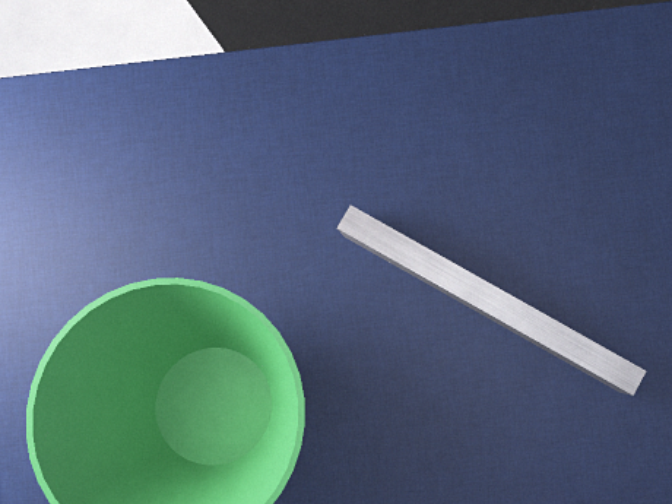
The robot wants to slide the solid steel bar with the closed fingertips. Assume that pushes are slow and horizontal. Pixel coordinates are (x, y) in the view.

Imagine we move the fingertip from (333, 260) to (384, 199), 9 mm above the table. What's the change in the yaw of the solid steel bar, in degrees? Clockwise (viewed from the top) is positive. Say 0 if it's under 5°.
18
